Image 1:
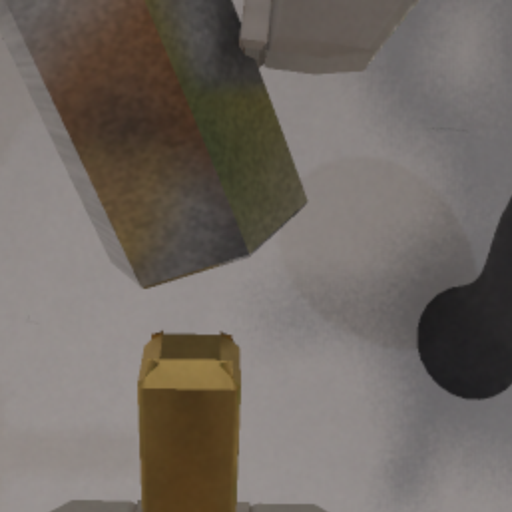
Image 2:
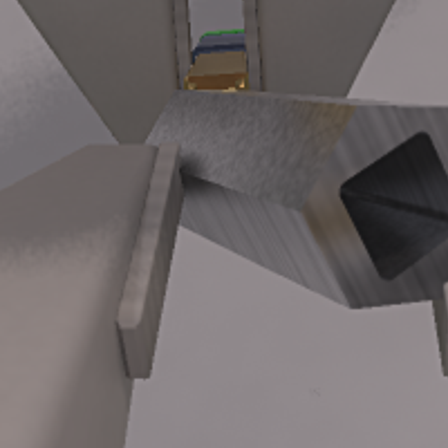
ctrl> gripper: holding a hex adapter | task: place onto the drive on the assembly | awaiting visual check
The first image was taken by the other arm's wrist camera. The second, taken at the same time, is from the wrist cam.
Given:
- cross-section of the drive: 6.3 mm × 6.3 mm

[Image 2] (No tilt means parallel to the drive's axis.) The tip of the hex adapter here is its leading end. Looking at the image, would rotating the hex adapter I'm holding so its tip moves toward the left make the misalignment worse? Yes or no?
Yes
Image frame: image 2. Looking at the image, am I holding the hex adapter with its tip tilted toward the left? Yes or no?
Yes
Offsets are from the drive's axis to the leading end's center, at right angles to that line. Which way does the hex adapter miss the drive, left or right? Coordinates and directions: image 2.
left
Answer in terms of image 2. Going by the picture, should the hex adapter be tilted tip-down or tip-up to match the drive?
tip-up
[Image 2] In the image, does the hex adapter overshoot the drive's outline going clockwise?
No.
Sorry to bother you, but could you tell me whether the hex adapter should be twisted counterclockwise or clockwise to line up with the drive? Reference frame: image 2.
Clockwise
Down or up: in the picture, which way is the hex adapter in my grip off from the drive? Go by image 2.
down
